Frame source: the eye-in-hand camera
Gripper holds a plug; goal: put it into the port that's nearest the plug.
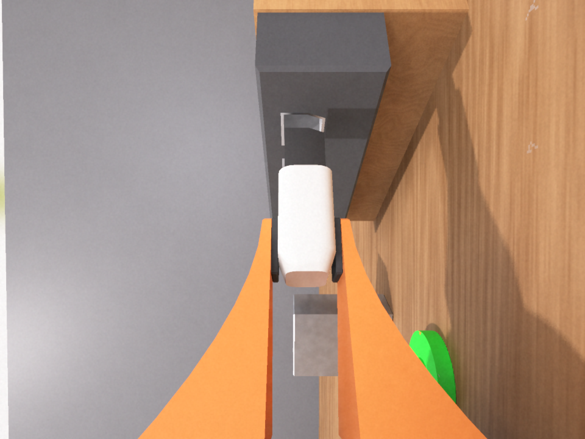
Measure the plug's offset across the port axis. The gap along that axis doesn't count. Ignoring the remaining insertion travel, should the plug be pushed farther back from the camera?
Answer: Yes.
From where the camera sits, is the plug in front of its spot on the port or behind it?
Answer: in front
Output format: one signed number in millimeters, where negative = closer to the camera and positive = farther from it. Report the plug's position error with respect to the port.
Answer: -3
